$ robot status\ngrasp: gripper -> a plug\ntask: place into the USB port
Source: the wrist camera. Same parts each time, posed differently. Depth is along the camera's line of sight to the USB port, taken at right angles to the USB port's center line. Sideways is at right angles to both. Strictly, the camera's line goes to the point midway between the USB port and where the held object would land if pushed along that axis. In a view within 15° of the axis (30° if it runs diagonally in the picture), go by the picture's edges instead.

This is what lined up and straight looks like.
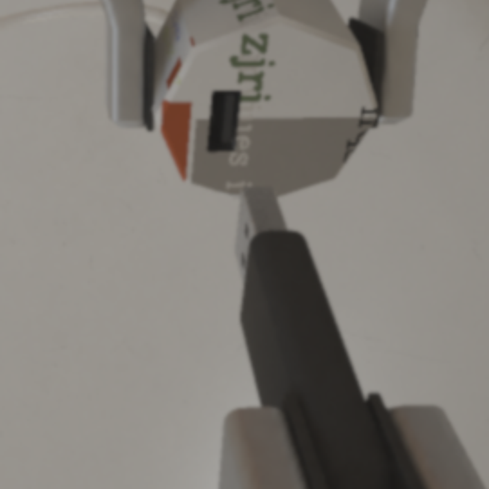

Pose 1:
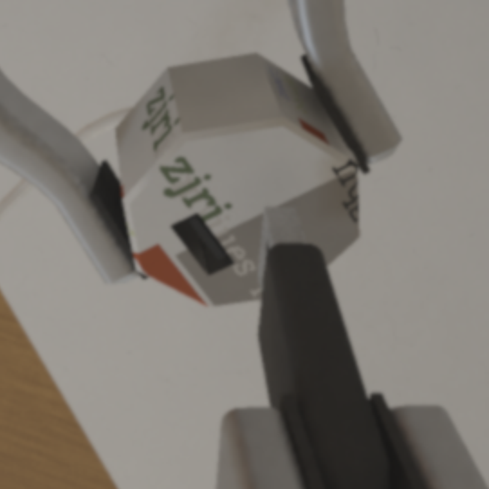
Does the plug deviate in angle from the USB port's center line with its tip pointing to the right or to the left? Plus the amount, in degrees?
3 degrees right
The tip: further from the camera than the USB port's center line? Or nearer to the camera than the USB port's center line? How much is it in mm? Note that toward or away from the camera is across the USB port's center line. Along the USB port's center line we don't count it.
3.2 mm nearer
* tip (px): (276, 241)
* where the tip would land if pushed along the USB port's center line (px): (267, 213)
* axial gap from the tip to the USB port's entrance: 6.3 mm

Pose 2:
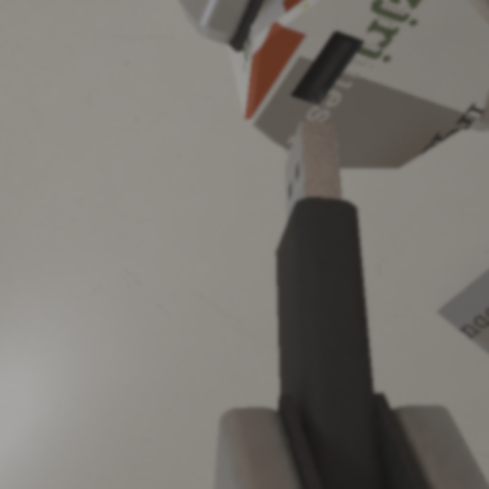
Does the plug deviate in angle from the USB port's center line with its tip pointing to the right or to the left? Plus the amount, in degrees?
12 degrees right
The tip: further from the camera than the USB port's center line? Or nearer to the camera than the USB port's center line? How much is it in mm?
0.5 mm further
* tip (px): (309, 144)
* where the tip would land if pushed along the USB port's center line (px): (289, 83)
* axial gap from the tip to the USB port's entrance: 13.4 mm

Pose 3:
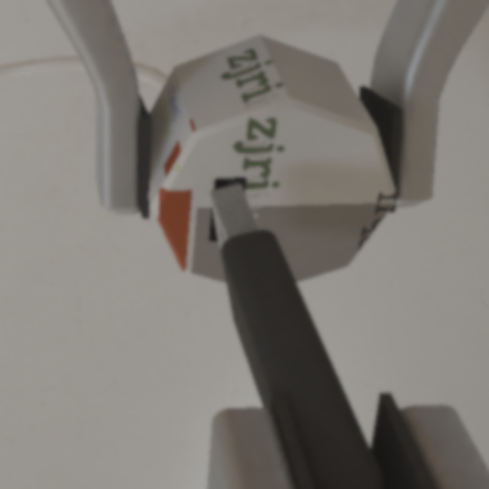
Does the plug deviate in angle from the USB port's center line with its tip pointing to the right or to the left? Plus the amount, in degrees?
3 degrees left
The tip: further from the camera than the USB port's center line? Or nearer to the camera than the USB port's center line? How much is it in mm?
4.3 mm nearer
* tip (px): (230, 218)
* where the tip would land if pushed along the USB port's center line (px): (221, 188)
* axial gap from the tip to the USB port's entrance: 6.7 mm

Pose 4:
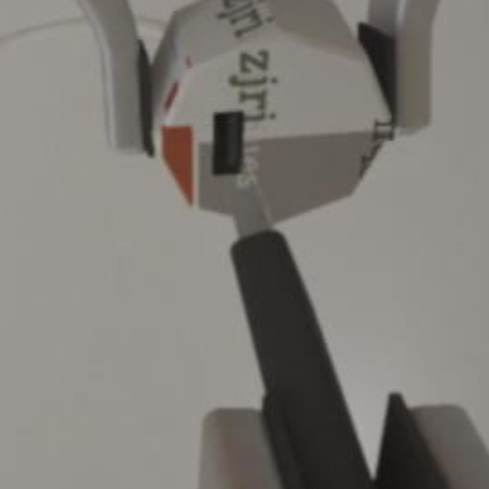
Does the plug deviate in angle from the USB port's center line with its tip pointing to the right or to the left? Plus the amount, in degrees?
0 degrees
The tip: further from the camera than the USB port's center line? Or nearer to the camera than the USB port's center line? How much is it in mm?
1.5 mm further
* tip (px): (253, 217)
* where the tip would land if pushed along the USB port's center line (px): (233, 150)
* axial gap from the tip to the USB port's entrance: 16.1 mm

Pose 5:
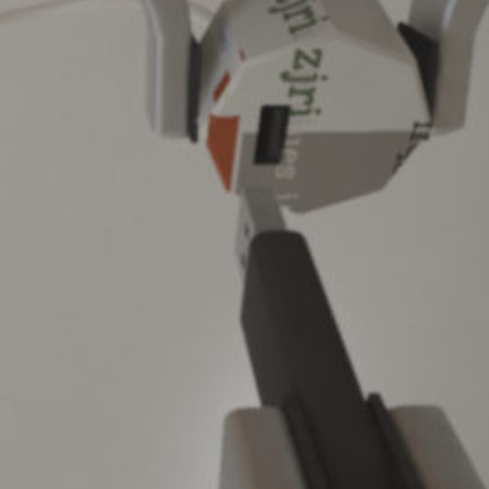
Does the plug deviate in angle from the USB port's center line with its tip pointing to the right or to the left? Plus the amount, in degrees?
1 degree left
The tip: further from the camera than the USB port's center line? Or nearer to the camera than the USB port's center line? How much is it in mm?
3.0 mm nearer
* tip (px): (253, 218)
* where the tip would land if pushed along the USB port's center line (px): (229, 132)
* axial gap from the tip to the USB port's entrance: 20.1 mm

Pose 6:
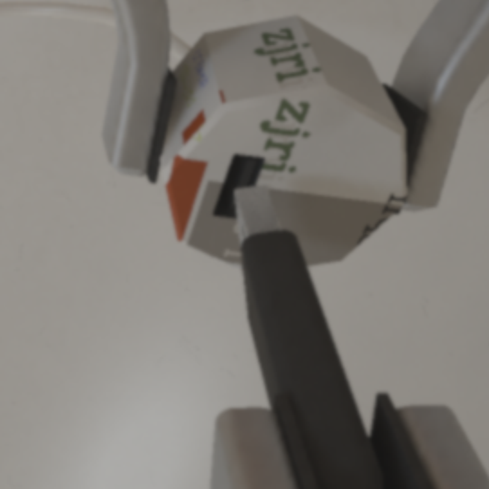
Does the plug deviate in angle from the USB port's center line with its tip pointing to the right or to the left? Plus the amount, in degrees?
2 degrees left
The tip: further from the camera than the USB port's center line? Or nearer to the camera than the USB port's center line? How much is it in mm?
1.2 mm further
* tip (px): (253, 218)
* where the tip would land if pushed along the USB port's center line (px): (246, 191)
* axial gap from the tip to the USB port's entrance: 5.8 mm

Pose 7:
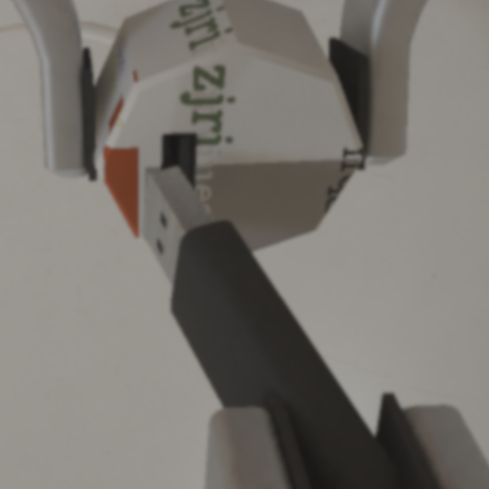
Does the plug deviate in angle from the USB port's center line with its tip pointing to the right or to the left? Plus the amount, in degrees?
17 degrees left
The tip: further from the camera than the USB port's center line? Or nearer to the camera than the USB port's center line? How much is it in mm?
1.4 mm further
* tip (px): (158, 199)
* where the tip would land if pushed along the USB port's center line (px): (156, 181)
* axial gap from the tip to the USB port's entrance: 4.0 mm
